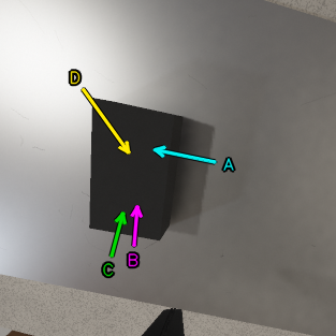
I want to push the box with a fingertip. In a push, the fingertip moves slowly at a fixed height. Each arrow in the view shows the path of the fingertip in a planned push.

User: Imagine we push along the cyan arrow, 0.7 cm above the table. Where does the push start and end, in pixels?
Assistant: From (214, 162) to (155, 149)

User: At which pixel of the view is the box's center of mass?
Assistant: (136, 171)

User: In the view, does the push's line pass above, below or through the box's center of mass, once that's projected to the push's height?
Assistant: Above it

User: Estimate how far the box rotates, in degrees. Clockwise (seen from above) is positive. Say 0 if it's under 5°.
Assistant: -23
